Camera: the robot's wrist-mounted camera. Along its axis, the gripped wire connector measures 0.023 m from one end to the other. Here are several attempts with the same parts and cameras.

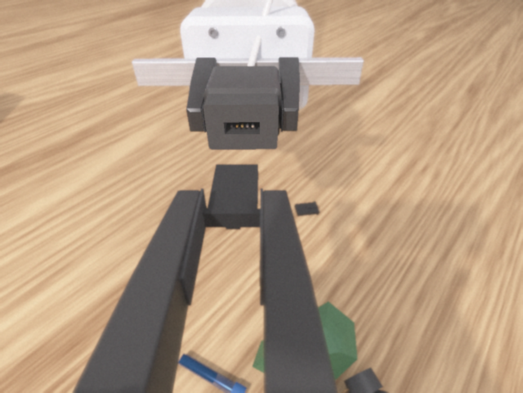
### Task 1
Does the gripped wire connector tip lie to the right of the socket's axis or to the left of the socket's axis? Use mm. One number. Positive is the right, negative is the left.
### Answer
0
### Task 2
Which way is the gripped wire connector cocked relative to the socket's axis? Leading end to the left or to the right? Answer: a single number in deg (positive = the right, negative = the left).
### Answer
0
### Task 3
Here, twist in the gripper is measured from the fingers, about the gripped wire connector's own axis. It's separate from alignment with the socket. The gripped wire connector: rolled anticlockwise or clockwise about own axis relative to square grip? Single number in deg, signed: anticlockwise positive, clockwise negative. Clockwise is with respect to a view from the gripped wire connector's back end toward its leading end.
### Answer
0
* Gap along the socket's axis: 27 mm

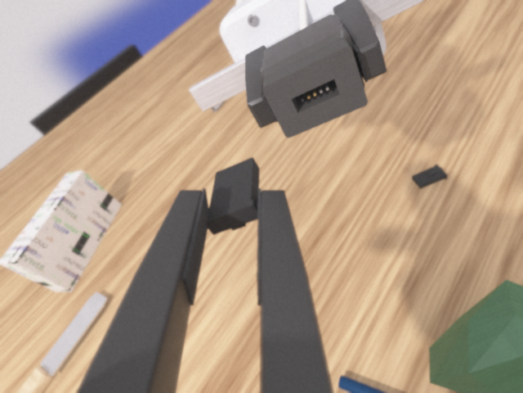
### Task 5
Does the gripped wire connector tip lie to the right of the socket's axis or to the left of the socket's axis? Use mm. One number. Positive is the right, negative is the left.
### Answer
-23
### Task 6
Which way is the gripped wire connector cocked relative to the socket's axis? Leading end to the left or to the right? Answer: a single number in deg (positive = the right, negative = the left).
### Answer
-3
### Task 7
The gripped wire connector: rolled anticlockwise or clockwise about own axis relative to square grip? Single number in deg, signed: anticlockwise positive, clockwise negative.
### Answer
26
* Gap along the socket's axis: 12 mm

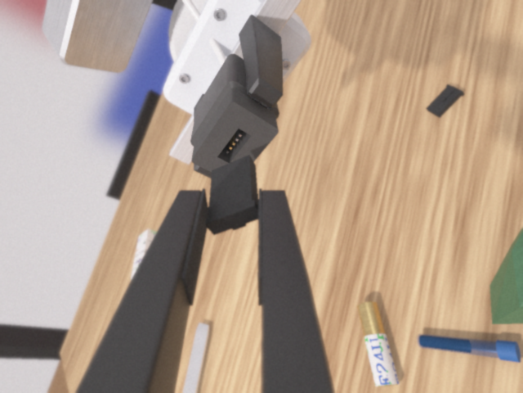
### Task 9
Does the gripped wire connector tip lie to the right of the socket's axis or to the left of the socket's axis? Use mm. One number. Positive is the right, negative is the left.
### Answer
0
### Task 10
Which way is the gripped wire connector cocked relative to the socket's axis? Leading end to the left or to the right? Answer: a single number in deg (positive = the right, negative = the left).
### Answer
0
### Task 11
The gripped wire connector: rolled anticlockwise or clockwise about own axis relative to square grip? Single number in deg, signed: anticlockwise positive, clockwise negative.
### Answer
24
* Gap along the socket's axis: 11 mm

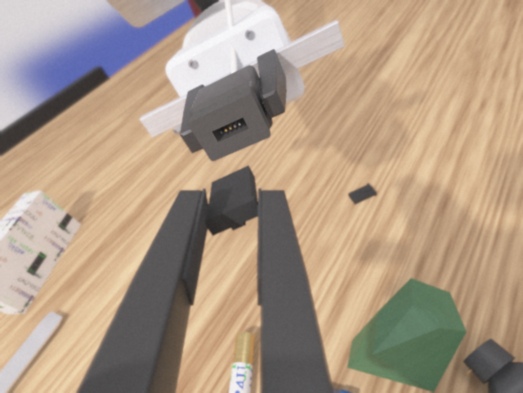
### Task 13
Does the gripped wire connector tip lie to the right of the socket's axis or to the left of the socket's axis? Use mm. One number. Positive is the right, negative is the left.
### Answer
3
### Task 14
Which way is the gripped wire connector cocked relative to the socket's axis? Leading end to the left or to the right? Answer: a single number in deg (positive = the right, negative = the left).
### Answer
-2
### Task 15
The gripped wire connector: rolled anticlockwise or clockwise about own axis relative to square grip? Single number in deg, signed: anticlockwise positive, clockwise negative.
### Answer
24
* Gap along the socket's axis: 30 mm

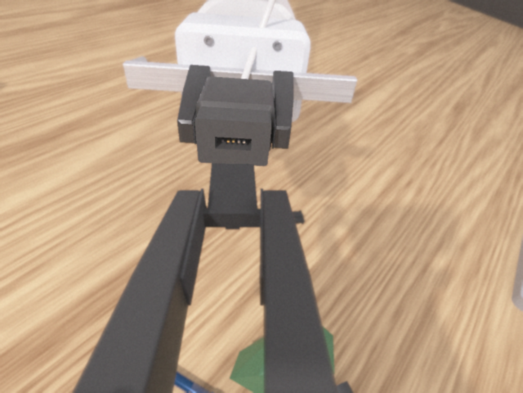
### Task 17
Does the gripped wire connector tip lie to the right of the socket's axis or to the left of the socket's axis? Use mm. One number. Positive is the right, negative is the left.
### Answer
1
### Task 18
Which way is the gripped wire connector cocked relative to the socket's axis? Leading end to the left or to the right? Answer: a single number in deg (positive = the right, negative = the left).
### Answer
-4
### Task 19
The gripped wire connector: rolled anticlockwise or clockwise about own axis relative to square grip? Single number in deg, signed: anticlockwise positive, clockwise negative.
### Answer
-4
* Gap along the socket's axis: 22 mm

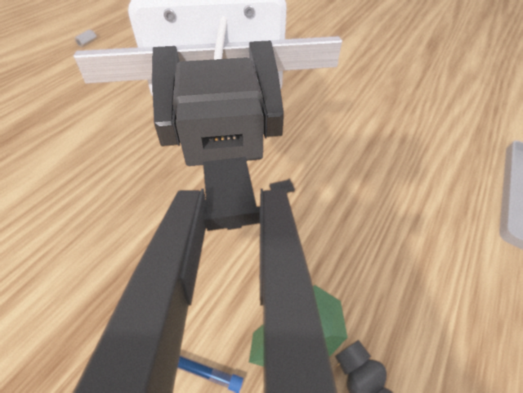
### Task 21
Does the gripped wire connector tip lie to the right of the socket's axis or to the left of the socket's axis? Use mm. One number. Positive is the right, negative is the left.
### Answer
0
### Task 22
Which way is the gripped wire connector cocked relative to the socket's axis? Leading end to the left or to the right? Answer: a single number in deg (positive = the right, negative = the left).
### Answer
-2
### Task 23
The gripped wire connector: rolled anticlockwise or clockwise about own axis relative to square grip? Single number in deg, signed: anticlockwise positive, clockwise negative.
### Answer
-1
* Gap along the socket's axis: 11 mm

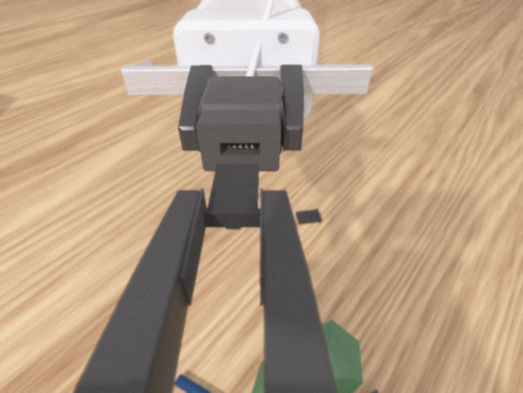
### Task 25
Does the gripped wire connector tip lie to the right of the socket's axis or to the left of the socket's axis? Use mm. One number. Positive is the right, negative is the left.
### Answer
0
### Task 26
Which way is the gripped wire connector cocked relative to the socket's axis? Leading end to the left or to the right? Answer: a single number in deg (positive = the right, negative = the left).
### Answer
1
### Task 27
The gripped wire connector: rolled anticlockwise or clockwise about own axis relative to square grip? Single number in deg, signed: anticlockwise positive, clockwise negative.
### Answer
0
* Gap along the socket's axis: 11 mm

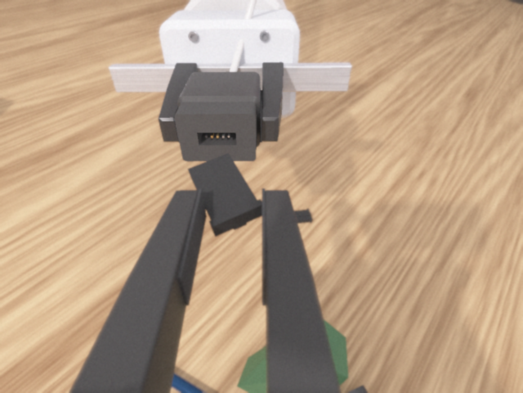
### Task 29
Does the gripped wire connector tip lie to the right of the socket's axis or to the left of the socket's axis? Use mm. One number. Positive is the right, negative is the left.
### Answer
0
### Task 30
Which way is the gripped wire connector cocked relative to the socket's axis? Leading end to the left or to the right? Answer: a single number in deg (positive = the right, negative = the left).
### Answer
-28
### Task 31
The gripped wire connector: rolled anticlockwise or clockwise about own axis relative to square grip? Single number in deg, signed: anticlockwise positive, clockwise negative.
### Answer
4
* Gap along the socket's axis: 19 mm
